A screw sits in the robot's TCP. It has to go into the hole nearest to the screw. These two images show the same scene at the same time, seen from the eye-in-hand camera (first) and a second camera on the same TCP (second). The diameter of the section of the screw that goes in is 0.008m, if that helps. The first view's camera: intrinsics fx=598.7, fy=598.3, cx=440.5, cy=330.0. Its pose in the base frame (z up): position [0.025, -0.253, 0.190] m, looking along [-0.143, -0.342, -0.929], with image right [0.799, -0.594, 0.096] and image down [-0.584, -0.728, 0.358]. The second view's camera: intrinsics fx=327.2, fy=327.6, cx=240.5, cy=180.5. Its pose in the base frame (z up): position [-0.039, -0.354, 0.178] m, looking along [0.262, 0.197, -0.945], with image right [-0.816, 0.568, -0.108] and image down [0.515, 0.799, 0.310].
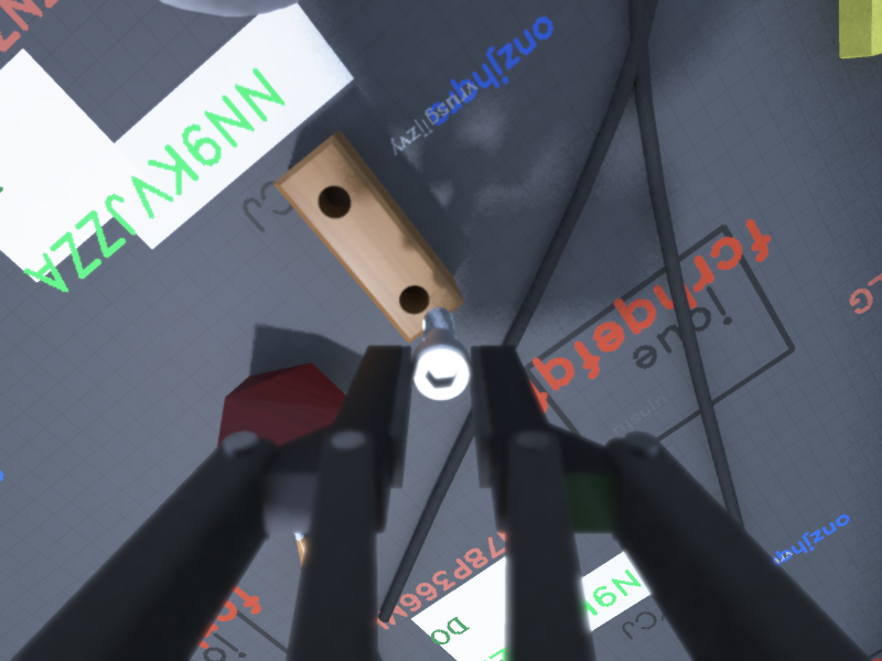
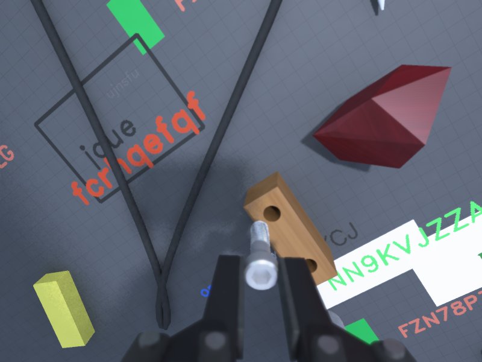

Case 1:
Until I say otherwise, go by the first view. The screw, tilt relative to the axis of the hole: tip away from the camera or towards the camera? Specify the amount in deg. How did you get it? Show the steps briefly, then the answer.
Tip at (438, 321)
30 mm back along its center line: (440, 365)
If it were straight, that would be at (451, 369)
The difference has a component of 6.2 px towards the camera
At about 4.29 px/mm, that's 6.2 / 4.29 = 1.4 mm
Its tail end leans asin(1.4 / 30) = 3° that way, so its tip points away from the camera
=> Away, 3 degrees
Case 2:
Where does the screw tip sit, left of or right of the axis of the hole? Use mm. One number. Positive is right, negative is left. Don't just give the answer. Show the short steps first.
Tip at (438, 321), hole at (414, 299)
Gap along the axis ≈ 17.4 mm
Pushed straight in, it lands at (432, 300)
Its miss has a component of 18.0 px right
Scale that way ≈ 3.52 px/mm
Offset = 18.0 / 3.52 = 5.1 mm
=> 5.1
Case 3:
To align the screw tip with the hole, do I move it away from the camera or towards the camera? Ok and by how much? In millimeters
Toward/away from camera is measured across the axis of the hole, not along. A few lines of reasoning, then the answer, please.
The first view: tip at (438, 321), hole at (414, 299)
The second view: tip at (259, 228), hole at (272, 213)
Let g be the gap along the axis, d the offset away from the first view's camera, and s the offset to the right in the first view
s ≈ 5.1 mm
In the first view it looks 6.4 mm out along the axis: 0.32 g + 0.95 d - 0.05 s = 6.4
In the second view it looks 6.7 mm out along the axis: 0.4 g - 0.9 d + 0.16 s = 6.7
Solving: g = 17.3 mm, d = 1.2 mm
=> Towards, 1.2 mm
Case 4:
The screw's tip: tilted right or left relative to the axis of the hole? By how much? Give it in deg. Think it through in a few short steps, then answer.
Tip at (438, 321)
30 mm back along its center line: (440, 365)
If it were straight, that would be at (451, 369)
The difference has a component of 9.7 px left
At about 4.75 px/mm, that's 9.7 / 4.75 = 2.0 mm
Its tail end leans asin(2.0 / 30) = 4° that way, so its tip points right
=> Right, 4 degrees
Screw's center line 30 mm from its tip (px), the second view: (261, 268)
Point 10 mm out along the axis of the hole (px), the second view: (271, 222)
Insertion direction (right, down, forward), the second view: [0.11, -0.31, 0.94]
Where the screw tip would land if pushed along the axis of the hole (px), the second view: (261, 212)
